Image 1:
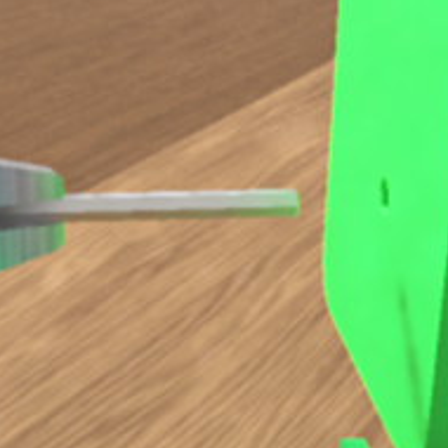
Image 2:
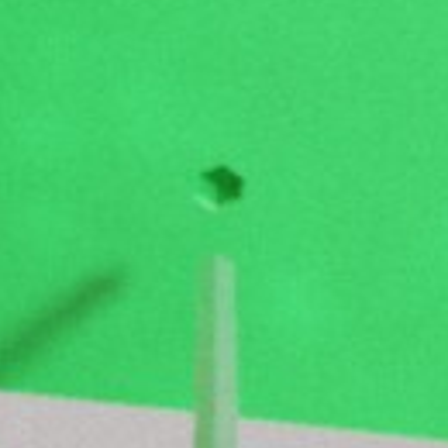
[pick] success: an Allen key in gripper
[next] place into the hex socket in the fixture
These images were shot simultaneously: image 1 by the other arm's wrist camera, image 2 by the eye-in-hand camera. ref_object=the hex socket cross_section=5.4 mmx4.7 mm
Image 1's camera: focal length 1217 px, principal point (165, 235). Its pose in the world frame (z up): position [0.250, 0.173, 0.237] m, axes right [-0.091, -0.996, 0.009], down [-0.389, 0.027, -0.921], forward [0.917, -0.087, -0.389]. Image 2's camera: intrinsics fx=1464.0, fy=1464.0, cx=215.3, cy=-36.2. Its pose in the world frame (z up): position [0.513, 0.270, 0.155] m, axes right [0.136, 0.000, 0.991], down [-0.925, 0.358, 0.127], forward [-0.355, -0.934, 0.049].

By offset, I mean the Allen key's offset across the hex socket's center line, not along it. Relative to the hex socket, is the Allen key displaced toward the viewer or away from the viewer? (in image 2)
Away from the viewer

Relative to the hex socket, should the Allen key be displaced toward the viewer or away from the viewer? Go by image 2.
Toward the viewer

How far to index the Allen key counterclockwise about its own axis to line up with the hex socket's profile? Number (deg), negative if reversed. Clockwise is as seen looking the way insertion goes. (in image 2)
-8
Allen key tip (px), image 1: (296, 202)
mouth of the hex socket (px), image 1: (384, 195)
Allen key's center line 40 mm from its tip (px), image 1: (43, 209)
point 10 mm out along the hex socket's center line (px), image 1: (322, 197)
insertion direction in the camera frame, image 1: [1.00, -0.03, 0.09]
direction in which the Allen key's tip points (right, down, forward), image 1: [1.00, -0.03, 0.09]
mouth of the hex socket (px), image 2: (219, 188)
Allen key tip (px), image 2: (215, 270)
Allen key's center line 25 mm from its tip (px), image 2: (215, 422)
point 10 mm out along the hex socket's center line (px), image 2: (219, 234)
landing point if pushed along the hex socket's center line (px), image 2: (215, 200)
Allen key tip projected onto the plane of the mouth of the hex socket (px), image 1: (386, 200)
